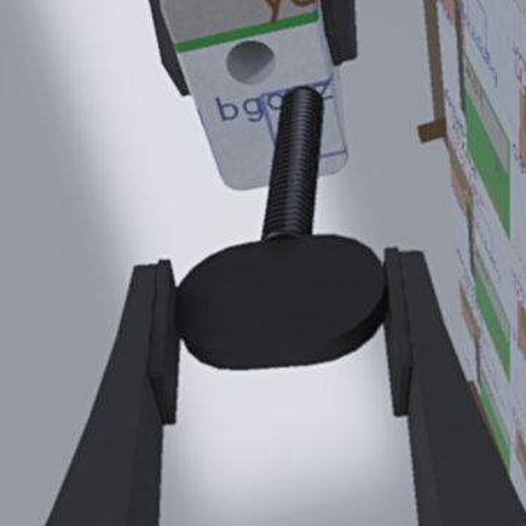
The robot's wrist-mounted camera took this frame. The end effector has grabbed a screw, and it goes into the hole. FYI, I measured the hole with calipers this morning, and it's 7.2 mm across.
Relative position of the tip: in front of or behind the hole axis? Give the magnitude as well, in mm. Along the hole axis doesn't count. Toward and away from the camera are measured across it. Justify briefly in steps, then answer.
Tip at [302, 103], hole at [251, 63]
Gap along the axis ≈ 11.6 mm
Pushed straight in, it lands at [300, 55]
Its miss has a component of 5.6 px toward the viewer
Scale that way ≈ 6.32 px/mm
Offset = 5.6 / 6.32 = 0.9 mm
=> in front, 0.9 mm
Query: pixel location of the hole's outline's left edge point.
[226, 63]
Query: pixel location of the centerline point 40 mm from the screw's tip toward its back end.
[275, 330]
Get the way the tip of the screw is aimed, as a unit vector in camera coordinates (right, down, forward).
[0.12, -0.74, 0.66]
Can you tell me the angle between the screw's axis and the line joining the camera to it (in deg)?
35 degrees
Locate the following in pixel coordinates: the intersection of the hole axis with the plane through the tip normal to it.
[250, 110]
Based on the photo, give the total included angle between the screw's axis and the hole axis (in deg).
6 degrees
